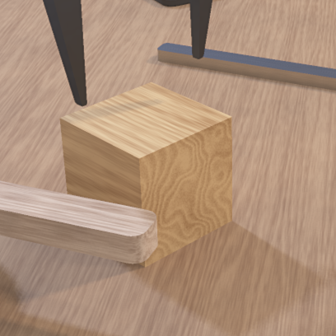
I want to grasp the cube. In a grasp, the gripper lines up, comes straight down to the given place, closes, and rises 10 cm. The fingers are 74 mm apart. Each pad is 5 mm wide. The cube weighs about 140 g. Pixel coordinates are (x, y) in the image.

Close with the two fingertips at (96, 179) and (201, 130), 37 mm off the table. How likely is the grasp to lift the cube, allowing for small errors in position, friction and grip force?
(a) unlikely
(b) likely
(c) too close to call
c
